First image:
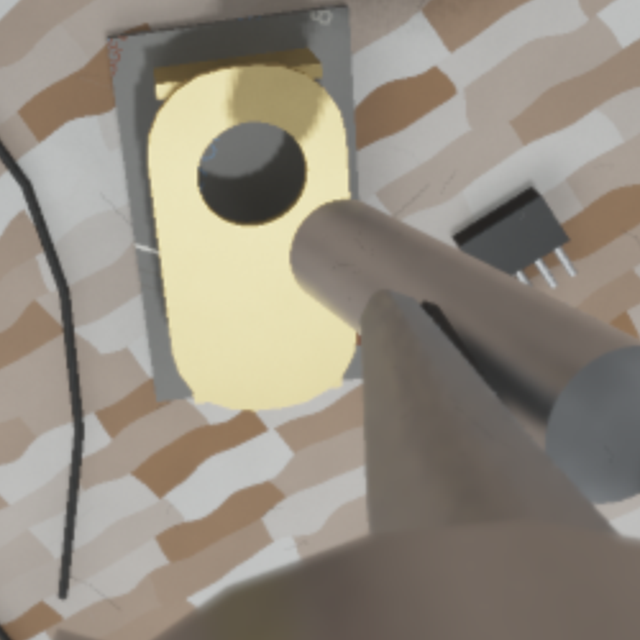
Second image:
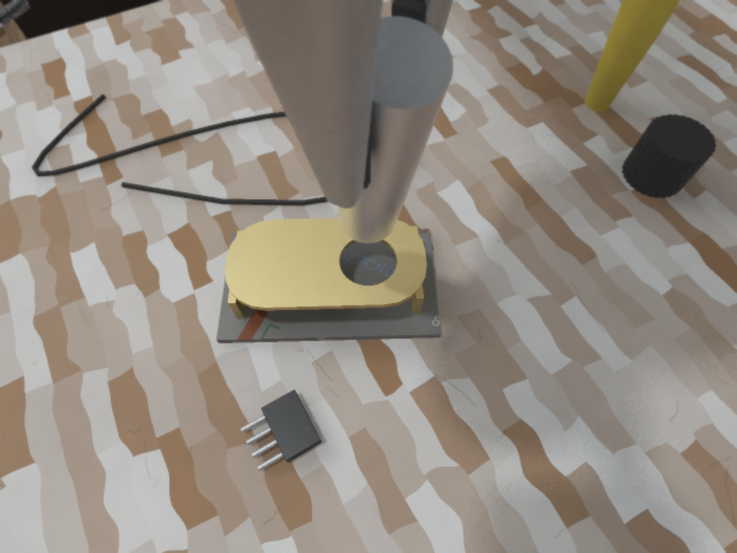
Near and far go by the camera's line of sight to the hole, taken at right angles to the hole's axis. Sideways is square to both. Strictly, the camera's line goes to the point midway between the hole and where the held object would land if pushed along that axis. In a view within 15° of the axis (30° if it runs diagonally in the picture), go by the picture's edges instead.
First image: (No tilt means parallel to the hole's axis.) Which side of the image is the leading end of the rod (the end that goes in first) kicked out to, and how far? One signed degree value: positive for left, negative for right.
15.2°
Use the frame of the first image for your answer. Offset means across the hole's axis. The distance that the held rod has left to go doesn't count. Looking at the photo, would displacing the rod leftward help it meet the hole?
Yes
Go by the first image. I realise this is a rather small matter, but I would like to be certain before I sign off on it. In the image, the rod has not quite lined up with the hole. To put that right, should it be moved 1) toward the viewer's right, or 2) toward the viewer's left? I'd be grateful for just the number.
2
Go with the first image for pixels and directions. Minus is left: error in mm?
9 mm
